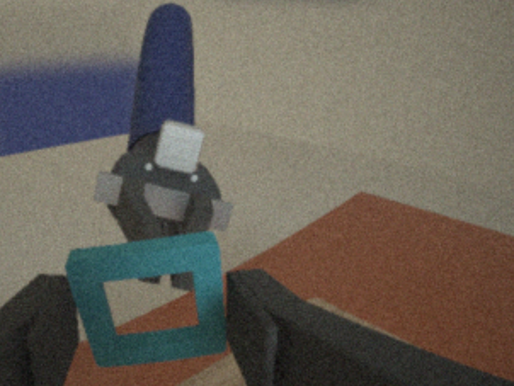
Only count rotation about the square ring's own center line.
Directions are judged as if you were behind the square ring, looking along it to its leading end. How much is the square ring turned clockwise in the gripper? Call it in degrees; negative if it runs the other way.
-7

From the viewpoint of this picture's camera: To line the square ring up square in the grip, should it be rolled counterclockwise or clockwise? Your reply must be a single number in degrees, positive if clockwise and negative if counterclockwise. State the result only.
+7

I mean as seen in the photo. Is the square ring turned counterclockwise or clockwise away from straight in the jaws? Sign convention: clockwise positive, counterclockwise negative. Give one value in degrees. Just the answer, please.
-7

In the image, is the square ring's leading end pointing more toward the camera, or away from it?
away

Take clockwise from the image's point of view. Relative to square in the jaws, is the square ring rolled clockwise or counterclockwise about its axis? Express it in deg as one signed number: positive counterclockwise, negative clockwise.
+7
